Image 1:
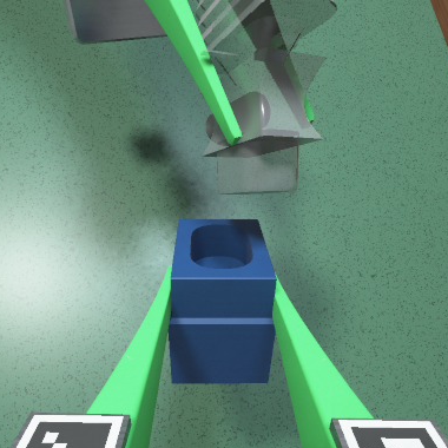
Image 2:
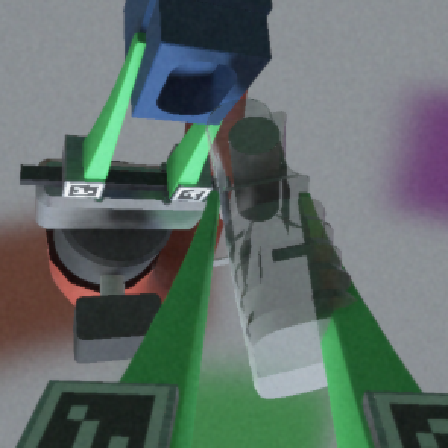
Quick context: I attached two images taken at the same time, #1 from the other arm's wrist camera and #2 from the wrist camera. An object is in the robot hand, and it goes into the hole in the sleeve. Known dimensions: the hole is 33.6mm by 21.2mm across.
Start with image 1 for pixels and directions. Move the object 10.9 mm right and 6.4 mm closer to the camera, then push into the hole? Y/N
No. That move goes the wrong way. Tilt the object's rear end 4° right and 21° closer to the camera, pivoting on its tip. Twist it 23° clockwise, as seen from its rear end. Shift the object 10.9 mm left and 6.4 mm closer to the camera. Then guide it straight in.
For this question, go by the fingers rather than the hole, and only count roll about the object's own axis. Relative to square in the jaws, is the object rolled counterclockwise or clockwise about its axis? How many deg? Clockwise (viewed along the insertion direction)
4° counterclockwise
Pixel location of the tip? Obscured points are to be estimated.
(255, 192)
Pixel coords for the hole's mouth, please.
(220, 244)
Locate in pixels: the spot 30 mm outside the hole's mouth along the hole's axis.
(223, 157)
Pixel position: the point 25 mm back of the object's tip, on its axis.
(255, 114)
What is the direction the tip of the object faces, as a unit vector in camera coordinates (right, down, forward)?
[0.02, 0.98, 0.21]
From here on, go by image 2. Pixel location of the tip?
(239, 136)
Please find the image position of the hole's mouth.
(195, 91)
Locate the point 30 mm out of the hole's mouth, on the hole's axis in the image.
(201, 181)
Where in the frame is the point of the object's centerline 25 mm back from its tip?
(257, 201)
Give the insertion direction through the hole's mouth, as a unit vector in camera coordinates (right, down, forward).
[-0.08, -0.96, 0.26]
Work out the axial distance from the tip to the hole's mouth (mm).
16.9
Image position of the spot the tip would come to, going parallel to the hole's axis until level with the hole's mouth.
(234, 87)
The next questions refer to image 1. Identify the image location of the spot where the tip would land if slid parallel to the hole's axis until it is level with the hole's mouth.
(251, 237)
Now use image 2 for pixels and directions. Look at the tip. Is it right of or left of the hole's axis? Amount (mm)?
12.6 mm right
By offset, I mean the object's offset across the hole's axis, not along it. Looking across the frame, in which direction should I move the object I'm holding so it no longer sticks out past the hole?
To the left.
